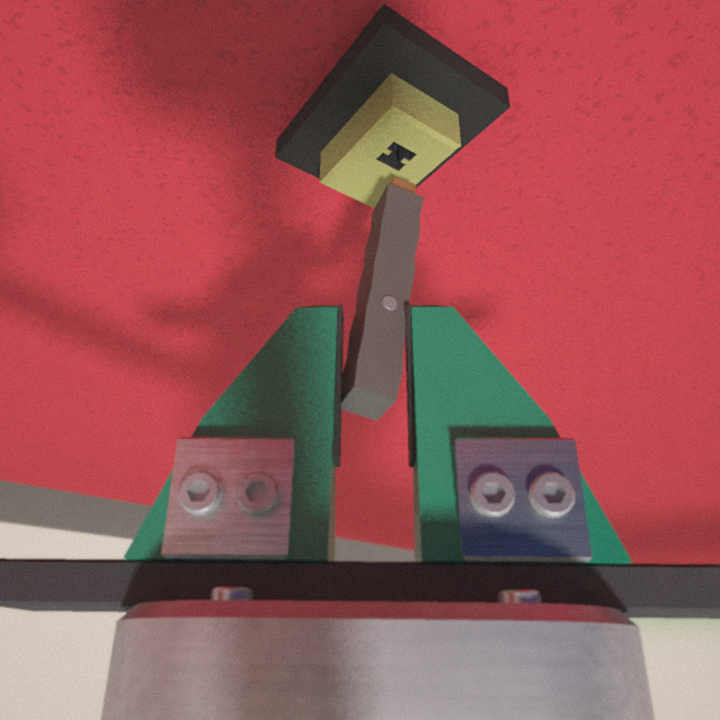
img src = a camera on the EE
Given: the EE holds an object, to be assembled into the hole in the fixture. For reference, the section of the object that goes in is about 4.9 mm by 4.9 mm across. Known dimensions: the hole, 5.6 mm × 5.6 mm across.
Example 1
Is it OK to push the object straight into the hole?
No. Tilt the object's rear end 7 degrees right and 8 degrees away from the camera, pivoting on its tip. Roll it 15 degrees clockwise, as seen from its rear end. Shift the object 0.6 mm left and 4.2 mm towards the camera. Then guide it straight in.
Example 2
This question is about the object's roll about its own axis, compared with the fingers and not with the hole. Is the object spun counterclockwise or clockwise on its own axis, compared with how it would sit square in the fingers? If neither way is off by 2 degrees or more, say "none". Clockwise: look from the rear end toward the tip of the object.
Clockwise
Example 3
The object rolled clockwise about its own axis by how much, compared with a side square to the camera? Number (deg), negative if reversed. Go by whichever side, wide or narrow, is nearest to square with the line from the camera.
17
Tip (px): (400, 188)
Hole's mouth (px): (396, 156)
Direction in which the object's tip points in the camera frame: [0.15, -0.82, 0.55]
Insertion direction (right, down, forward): [0.01, -0.90, 0.44]
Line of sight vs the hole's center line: 46 degrees
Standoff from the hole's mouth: 4.4 mm
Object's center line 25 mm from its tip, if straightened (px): (403, 292)
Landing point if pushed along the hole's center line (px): (399, 171)
